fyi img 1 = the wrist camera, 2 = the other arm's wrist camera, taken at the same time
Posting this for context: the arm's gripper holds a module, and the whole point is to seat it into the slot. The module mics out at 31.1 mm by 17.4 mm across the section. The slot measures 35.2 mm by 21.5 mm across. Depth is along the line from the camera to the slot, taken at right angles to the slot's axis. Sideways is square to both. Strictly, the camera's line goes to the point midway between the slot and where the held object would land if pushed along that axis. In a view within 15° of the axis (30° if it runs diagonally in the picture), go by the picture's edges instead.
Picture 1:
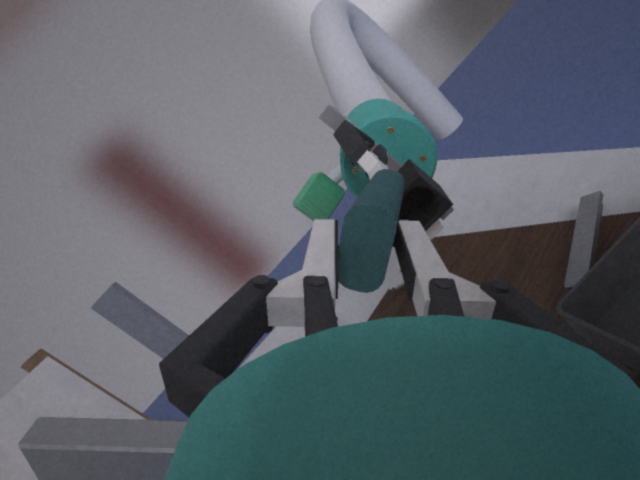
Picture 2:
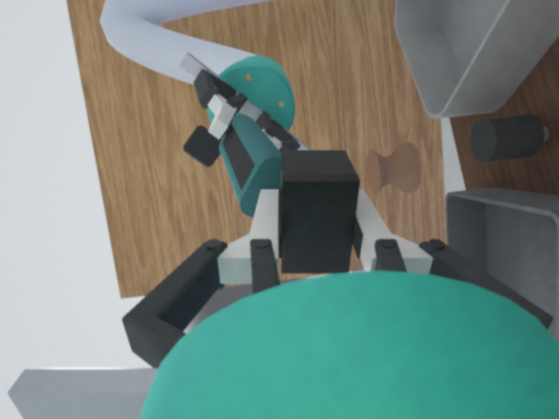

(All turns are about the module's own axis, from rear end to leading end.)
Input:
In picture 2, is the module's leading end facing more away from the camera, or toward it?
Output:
Toward

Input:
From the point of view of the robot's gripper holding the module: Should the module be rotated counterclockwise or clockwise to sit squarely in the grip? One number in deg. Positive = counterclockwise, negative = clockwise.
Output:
9
